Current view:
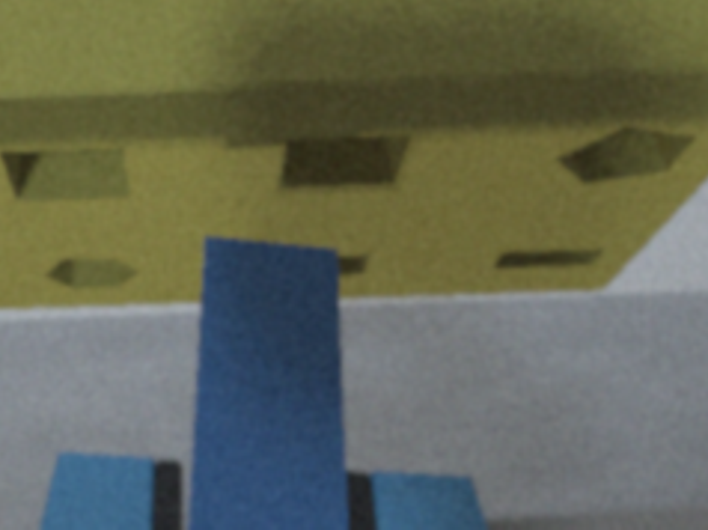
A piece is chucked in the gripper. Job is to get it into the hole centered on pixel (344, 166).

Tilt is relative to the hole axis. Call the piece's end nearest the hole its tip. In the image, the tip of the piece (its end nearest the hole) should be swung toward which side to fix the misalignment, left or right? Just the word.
left
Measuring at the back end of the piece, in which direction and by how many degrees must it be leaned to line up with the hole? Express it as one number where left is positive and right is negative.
-7°
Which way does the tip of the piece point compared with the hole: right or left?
Right
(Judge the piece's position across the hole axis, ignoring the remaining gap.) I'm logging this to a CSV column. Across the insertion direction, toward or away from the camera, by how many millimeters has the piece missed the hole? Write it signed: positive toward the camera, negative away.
13
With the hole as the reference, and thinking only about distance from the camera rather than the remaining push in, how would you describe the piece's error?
Closer to the camera than the target
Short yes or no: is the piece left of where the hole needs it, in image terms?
Yes
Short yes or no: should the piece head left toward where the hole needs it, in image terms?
No
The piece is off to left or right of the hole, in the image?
Left
